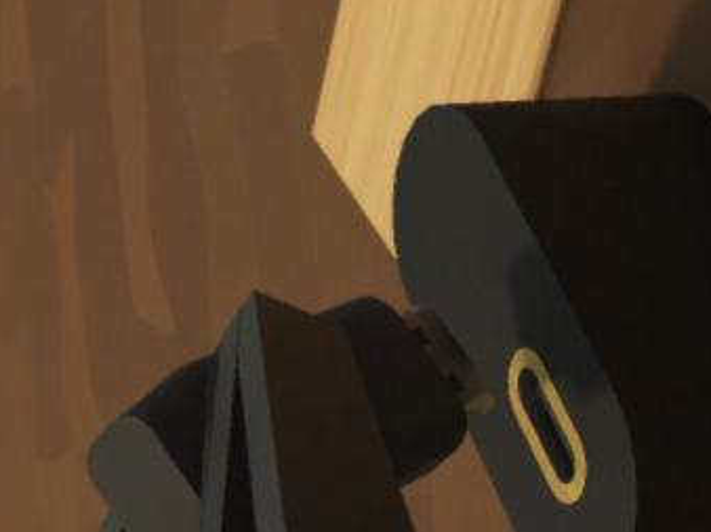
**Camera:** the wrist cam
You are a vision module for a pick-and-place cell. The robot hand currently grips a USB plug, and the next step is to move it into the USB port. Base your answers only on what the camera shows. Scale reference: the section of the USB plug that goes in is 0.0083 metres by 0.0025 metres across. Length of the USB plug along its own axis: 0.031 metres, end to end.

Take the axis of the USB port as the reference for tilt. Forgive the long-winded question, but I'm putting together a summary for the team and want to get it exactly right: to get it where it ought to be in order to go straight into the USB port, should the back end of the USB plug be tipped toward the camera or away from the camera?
Away
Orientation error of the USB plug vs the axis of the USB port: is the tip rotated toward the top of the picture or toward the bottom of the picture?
Up
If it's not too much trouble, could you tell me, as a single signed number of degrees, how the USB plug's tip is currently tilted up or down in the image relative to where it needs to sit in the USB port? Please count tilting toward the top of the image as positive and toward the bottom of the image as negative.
+11°
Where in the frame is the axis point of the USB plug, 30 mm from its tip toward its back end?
(165, 489)
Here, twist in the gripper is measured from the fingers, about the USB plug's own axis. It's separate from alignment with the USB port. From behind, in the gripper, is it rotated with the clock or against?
with
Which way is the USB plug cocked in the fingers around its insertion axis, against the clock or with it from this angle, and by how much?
With the clock, 11°
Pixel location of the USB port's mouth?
(546, 424)
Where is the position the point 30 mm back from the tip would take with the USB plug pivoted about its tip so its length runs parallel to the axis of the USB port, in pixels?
(0, 401)
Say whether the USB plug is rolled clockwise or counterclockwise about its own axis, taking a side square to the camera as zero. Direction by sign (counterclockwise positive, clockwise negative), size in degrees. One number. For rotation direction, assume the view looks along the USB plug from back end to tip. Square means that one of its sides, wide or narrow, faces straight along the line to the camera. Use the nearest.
14
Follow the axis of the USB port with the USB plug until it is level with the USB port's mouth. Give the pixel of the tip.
(507, 353)
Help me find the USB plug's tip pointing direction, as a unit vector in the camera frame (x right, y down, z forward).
[0.57, -0.16, 0.80]
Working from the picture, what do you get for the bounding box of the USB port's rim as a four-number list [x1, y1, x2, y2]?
[518, 366, 576, 483]
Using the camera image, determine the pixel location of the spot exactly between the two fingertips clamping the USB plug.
(219, 427)
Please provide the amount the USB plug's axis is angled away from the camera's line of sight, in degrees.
34°
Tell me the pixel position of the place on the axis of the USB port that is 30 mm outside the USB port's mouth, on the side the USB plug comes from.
(93, 474)
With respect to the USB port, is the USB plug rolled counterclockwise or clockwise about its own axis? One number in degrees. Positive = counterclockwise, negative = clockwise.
-11
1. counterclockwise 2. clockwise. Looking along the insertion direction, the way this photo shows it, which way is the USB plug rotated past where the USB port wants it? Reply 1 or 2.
2
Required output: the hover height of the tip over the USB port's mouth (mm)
4.1 mm
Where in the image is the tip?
(452, 358)
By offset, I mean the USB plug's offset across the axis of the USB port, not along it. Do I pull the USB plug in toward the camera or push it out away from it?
Pull it in toward the camera, 4.0 mm.
